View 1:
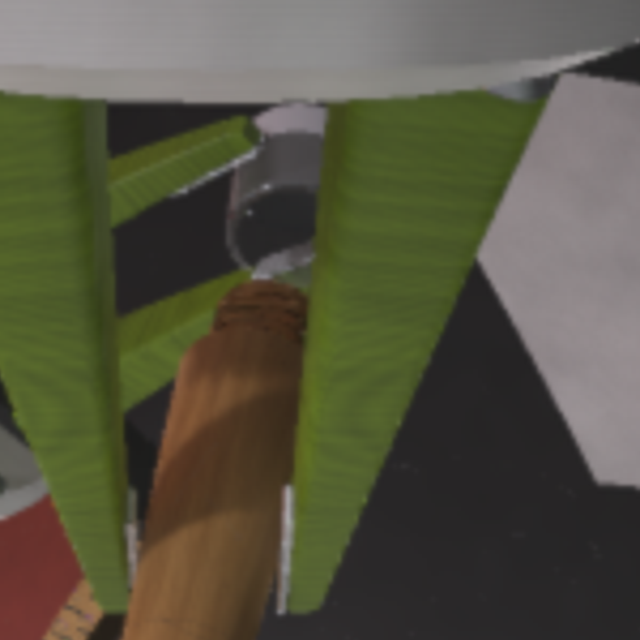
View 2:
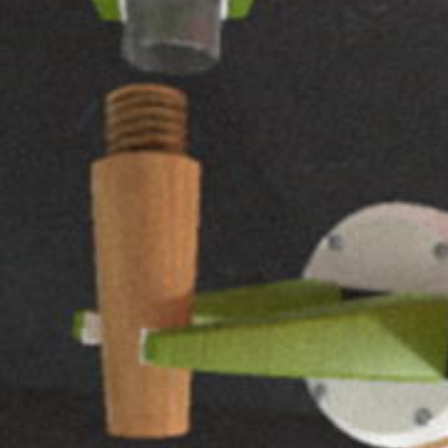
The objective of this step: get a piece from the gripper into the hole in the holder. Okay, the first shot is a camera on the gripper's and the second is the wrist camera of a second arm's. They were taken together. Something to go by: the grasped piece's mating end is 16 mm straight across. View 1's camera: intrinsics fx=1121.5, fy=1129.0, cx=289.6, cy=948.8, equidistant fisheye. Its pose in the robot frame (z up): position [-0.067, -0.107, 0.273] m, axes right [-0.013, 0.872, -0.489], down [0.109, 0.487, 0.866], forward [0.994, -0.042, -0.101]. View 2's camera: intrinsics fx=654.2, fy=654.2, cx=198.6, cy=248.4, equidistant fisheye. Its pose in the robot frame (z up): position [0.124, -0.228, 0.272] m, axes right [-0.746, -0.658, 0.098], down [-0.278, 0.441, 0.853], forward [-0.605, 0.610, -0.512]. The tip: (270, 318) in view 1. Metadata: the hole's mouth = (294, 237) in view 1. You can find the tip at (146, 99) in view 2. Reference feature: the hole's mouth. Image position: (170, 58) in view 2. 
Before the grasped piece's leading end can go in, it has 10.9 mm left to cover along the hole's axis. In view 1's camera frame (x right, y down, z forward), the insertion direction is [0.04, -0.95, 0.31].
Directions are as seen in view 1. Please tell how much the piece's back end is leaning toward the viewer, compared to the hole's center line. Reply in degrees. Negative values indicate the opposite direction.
-1
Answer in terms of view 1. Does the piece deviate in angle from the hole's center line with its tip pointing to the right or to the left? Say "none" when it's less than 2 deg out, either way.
right
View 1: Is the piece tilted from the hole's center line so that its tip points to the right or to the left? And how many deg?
right, 6 deg
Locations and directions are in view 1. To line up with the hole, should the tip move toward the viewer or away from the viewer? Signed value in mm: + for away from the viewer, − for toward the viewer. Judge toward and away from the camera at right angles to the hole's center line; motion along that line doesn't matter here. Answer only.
-7
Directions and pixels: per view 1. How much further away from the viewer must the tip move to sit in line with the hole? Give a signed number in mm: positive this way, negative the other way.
-7
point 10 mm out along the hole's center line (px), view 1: (291, 277)
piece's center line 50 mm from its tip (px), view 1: (200, 591)
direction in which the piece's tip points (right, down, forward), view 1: [0.15, -0.94, 0.30]
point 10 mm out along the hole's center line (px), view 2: (167, 104)
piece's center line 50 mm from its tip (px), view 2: (146, 362)
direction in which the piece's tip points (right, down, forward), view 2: [-0.02, -0.99, 0.15]
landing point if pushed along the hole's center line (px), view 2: (149, 46)
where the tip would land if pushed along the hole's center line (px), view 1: (274, 273)
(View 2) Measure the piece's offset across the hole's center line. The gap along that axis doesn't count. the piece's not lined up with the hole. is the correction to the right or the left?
to the right
